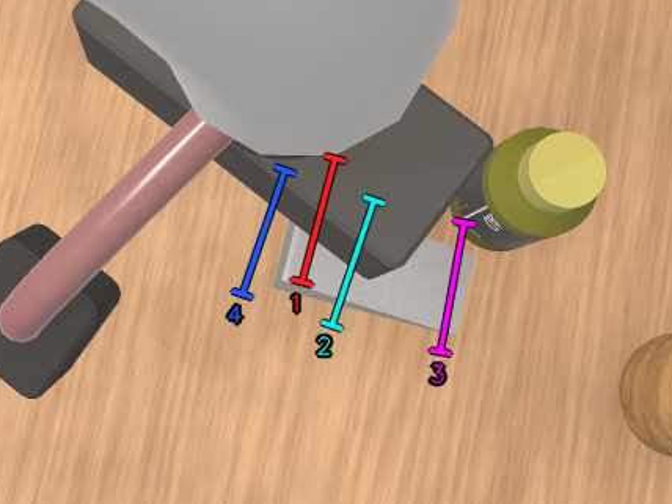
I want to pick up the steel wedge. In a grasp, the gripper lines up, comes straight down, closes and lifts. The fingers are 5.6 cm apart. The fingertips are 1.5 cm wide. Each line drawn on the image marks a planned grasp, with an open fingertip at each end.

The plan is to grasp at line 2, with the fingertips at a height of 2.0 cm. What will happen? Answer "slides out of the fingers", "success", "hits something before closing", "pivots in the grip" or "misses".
success
